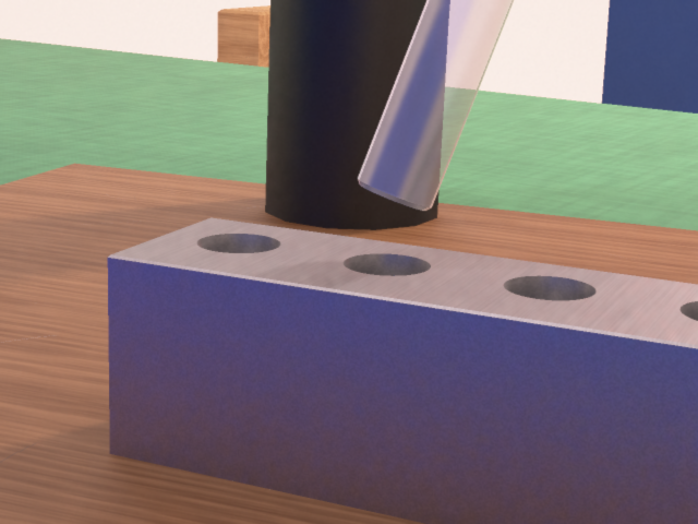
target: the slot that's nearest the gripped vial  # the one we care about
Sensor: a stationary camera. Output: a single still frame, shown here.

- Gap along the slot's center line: 12.8 mm
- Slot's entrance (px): (386, 264)
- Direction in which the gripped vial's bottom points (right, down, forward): [-0.36, 0.92, 0.13]
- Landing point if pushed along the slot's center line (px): (390, 256)
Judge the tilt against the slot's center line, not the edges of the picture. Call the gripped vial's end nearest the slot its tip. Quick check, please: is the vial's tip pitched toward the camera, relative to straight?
Yes
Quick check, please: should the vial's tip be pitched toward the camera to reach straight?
No
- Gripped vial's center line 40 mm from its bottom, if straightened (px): (400, 3)
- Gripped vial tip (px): (392, 197)
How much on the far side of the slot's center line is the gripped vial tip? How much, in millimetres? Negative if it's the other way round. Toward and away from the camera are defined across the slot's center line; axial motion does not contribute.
6.6
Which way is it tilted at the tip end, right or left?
left
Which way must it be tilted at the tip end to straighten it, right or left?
right
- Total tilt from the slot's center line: 20.3°
